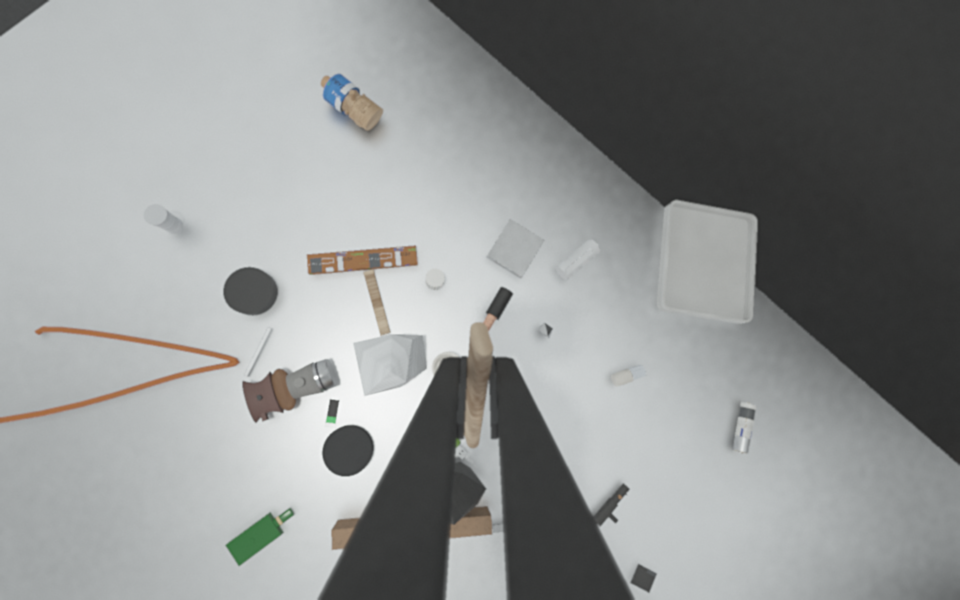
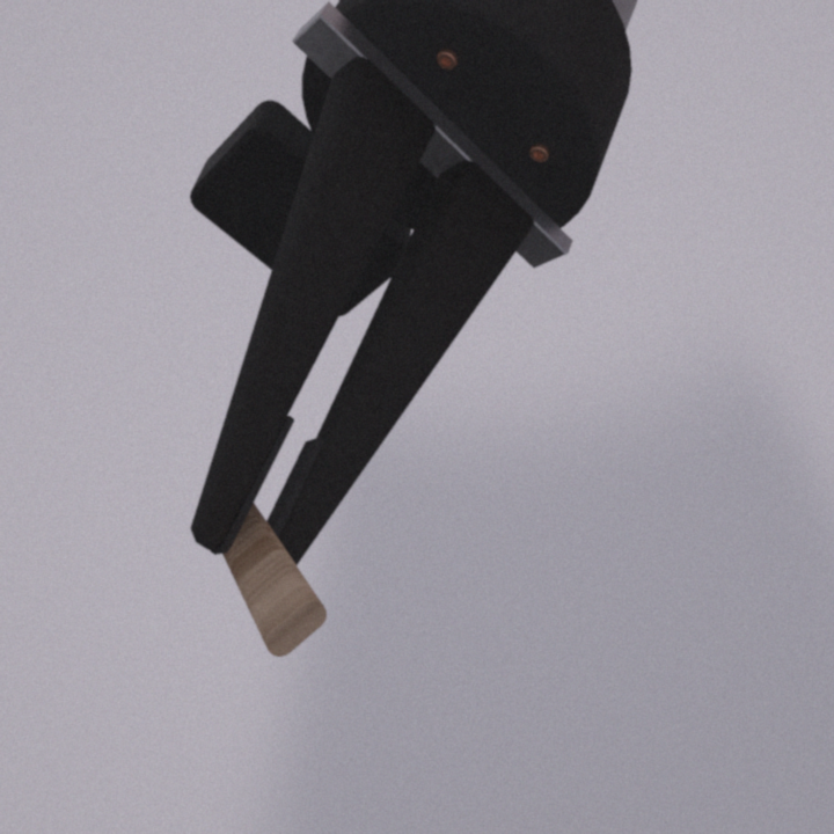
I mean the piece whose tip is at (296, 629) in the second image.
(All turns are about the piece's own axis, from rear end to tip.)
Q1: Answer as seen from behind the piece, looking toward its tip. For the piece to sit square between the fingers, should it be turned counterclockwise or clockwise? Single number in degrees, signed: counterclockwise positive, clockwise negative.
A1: -14.5
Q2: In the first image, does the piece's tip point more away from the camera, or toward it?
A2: Away
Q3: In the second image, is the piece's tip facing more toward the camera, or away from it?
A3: Toward
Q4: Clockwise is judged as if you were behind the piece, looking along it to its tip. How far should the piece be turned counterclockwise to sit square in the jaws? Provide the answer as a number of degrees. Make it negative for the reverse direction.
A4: -14.5
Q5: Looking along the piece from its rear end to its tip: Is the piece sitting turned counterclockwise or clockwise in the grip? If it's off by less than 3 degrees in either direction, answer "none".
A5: Counterclockwise
